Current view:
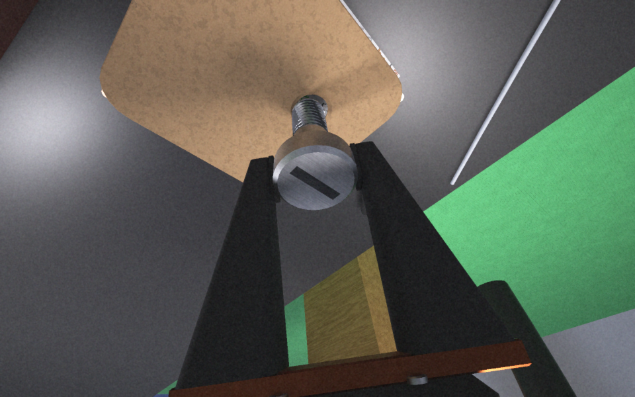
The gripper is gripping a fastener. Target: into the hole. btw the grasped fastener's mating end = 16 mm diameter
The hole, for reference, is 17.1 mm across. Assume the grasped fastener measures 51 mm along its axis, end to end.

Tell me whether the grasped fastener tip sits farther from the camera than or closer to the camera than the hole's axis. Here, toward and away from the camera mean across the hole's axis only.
Closer
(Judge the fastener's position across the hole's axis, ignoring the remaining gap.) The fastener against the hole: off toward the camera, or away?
toward the camera
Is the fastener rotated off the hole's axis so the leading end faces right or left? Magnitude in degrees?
Right, 1 deg
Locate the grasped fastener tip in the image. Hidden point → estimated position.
(308, 113)
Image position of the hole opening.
(311, 111)
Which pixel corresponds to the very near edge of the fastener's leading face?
(305, 99)
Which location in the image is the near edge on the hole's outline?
(308, 95)
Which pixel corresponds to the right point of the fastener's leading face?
(322, 110)
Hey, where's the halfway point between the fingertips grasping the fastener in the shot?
(312, 155)
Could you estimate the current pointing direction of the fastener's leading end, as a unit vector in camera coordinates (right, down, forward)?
[-0.08, -0.71, 0.70]
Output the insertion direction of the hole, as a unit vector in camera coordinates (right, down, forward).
[-0.10, -0.71, 0.69]
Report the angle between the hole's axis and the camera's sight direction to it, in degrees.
28 deg
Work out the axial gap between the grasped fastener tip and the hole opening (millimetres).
5.4 mm
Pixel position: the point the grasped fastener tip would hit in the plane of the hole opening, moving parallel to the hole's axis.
(307, 107)
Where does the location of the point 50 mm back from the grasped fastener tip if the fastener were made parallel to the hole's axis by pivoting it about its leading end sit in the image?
(319, 182)
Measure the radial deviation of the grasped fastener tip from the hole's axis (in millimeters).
3.0 mm
